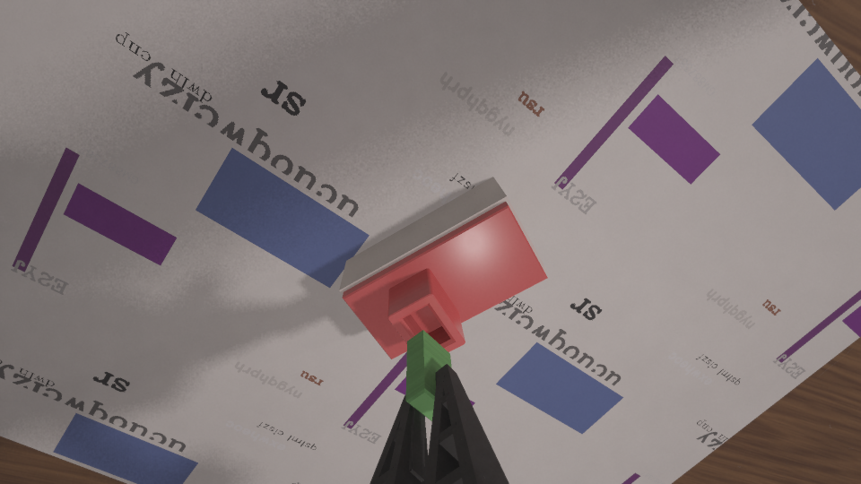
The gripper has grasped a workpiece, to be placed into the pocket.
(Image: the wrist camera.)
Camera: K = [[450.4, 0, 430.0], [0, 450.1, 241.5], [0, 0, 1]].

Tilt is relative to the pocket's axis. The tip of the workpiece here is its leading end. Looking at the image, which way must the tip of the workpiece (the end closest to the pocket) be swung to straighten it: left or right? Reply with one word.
left
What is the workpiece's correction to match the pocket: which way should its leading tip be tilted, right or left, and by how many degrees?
Left, 2 degrees
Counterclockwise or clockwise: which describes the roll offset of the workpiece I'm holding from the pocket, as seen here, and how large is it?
Counterclockwise, 11°.
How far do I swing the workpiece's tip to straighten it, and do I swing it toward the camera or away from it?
3°, away from the camera
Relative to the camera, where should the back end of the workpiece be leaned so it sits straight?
Toward the camera
